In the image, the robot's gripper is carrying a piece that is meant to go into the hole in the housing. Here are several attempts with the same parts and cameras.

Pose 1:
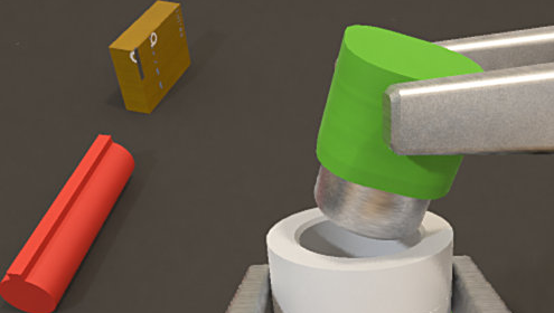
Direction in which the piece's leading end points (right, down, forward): [-0.28, 0.78, 0.56]

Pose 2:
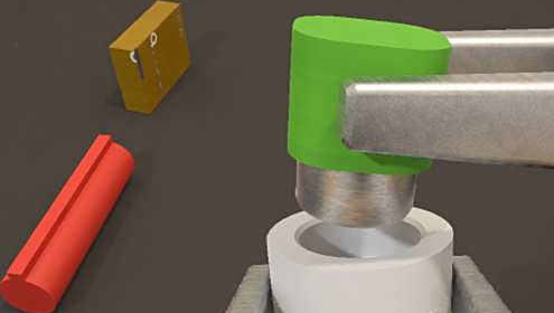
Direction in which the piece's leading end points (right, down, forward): [-0.11, 0.86, 0.50]

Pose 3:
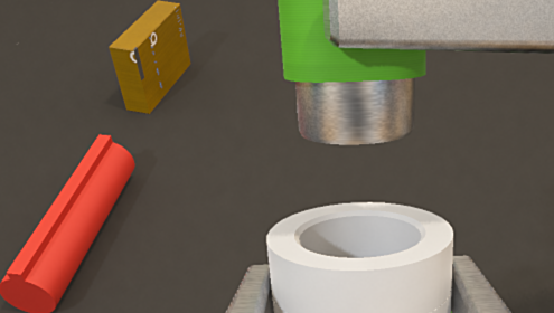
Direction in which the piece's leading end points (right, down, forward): [0.03, 0.92, 0.40]

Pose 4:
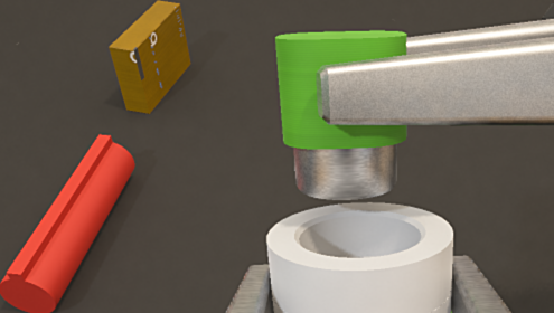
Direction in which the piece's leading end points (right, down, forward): [0.02, 0.91, 0.40]

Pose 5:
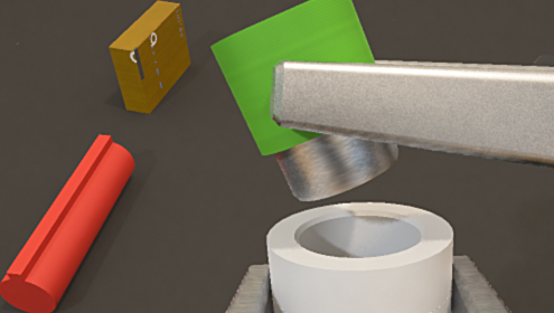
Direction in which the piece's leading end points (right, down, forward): [0.37, 0.86, 0.34]

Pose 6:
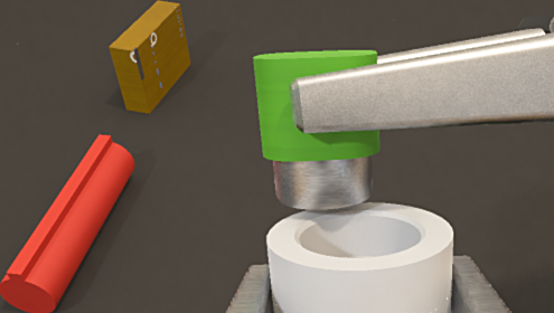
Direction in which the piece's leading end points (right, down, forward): [0.03, 0.93, 0.38]
